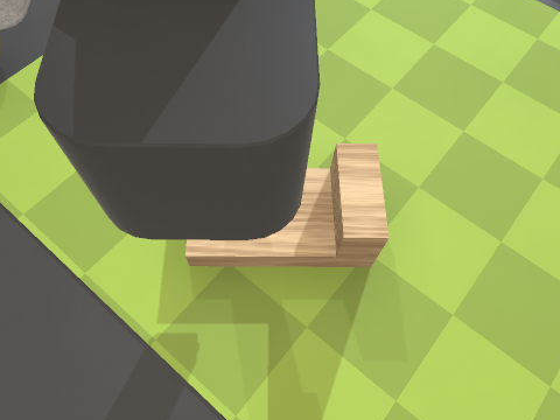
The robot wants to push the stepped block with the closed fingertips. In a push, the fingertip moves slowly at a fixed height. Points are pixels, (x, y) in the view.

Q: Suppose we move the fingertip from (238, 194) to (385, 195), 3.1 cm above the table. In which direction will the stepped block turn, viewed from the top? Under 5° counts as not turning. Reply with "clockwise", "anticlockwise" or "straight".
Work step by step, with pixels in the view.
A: In the view, it goes mostly right.
The center of mass is at (299, 212). Projected to the push's height, it's at (302, 194).
The push's line passes through the center of mass.
Pushing right, through the center of mass, slides it with almost no turn.
Answer: straight
